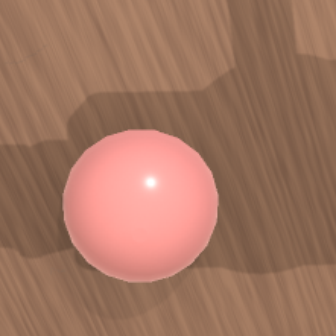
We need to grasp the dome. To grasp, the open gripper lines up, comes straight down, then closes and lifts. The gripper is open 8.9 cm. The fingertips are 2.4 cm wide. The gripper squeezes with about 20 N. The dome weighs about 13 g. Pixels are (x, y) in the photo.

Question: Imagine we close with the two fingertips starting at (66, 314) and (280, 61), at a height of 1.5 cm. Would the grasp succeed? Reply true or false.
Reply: false
